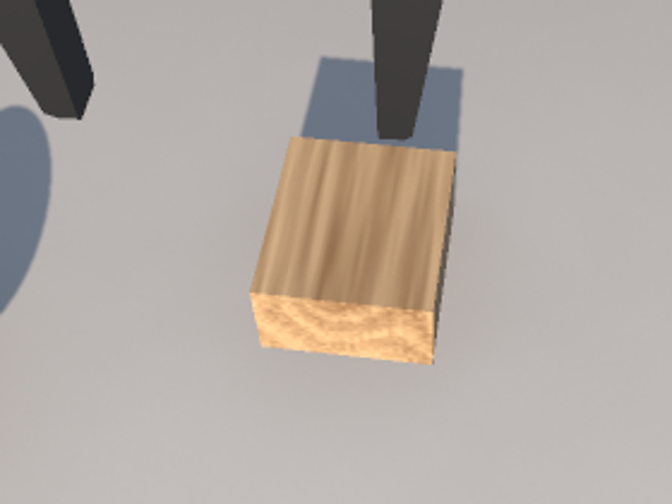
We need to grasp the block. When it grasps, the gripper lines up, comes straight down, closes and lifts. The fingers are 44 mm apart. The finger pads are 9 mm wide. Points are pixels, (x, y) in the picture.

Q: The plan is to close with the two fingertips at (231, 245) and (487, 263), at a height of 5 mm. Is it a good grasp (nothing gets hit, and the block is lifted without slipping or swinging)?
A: Yes.
